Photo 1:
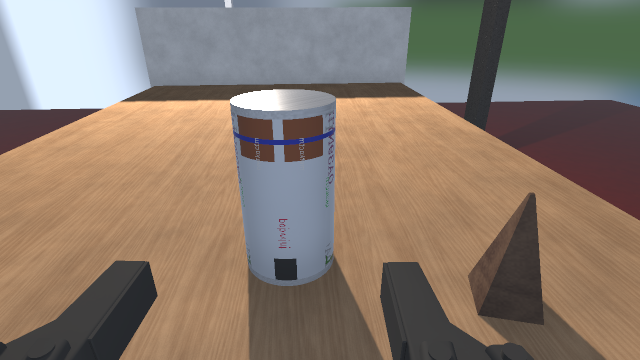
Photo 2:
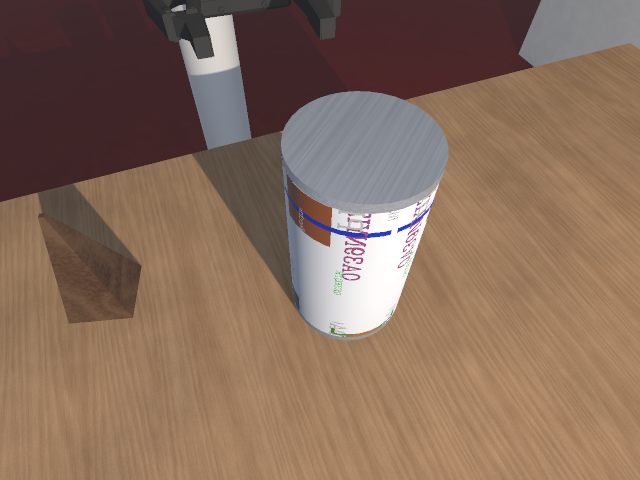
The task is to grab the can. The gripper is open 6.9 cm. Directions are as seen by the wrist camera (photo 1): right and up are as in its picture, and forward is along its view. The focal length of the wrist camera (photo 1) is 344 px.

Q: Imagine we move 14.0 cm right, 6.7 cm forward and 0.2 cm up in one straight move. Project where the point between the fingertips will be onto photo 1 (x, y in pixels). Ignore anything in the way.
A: (569, 237)

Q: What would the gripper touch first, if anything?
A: Nothing

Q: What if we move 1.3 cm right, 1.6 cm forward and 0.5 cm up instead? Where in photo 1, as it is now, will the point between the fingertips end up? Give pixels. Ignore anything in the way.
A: (311, 251)

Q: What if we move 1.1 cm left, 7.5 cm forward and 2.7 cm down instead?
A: (268, 289)
